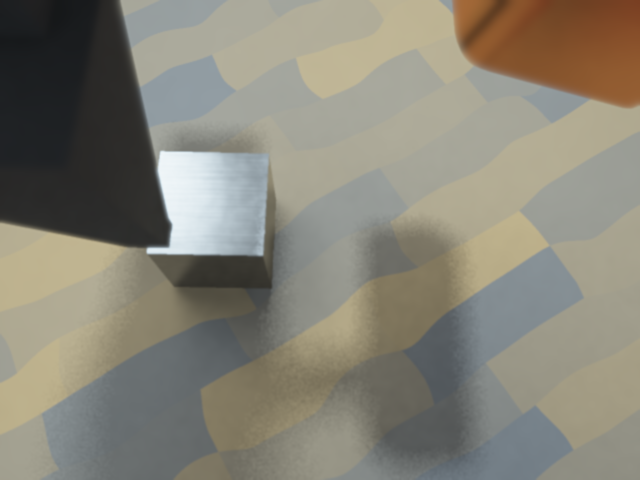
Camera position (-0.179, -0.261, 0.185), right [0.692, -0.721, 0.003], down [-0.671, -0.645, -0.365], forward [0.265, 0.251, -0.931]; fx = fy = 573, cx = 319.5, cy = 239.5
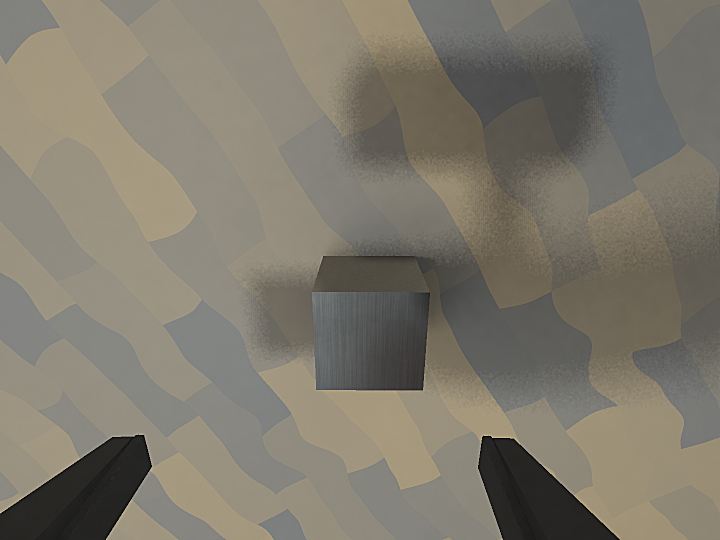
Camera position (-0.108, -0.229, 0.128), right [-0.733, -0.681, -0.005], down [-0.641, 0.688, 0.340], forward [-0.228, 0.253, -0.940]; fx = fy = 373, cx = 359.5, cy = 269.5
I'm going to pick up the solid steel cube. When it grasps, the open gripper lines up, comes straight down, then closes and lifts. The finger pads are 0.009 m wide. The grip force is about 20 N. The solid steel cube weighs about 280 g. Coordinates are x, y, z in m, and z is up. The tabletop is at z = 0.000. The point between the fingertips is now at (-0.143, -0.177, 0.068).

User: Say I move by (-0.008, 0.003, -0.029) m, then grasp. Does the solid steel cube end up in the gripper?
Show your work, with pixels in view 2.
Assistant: Open fingertips: (222, 389) and (460, 390)
Their height above the table: 0.039 m
Way in: clear.
Between the pads: nothing. They close 0.006 m short of it.
Answer: No

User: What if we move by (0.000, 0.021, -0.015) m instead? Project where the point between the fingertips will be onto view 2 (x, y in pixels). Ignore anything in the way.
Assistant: (267, 451)

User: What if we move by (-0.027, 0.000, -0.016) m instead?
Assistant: (398, 455)

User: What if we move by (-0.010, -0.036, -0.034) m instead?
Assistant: (440, 299)

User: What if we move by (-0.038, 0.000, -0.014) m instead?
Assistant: (427, 483)
